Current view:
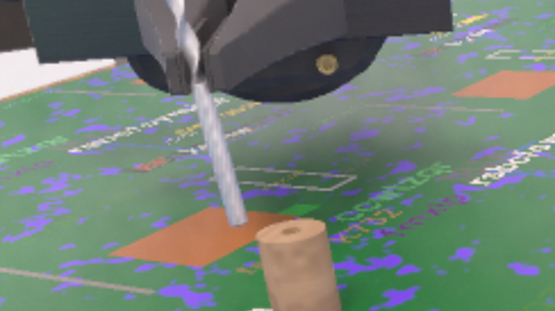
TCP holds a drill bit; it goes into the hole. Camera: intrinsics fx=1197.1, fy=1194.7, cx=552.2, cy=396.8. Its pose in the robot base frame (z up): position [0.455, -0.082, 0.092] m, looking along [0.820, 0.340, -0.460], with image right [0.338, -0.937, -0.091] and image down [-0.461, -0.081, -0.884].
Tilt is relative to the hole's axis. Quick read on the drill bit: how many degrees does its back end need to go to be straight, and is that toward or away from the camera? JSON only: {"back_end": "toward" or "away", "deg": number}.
{"back_end": "toward", "deg": 5}
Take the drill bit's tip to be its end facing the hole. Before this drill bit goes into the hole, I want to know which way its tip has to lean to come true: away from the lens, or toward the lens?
Away from the lens
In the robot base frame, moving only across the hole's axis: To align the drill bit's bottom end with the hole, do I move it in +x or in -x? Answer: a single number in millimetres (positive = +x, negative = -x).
0.2
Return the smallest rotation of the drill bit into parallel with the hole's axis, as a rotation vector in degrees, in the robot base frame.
[5, -2, 0]
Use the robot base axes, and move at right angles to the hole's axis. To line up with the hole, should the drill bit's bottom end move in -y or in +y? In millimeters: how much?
-y, 11.3 mm
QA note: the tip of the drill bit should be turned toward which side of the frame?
Left
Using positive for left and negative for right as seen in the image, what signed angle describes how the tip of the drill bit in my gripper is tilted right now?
-3°
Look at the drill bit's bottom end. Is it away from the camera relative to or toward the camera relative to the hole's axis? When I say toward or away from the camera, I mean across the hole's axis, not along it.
away
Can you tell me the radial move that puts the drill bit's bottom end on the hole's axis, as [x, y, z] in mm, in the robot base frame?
[0.2, -11.3, 0.0]
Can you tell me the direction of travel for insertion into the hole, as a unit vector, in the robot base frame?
[0.00, 0.00, -1.00]
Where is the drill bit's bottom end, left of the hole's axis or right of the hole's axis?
left
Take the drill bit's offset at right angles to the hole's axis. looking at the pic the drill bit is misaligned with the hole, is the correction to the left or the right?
to the right
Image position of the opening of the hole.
(290, 231)
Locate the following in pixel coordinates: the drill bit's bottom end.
(239, 224)
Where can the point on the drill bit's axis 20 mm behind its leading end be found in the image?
(210, 122)
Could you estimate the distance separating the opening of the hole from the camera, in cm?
23.7 cm
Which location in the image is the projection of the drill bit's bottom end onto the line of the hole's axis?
(289, 225)
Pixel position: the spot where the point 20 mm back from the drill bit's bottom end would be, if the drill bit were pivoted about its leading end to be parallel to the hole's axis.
(216, 122)
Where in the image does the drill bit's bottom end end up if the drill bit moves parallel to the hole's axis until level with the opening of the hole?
(240, 229)
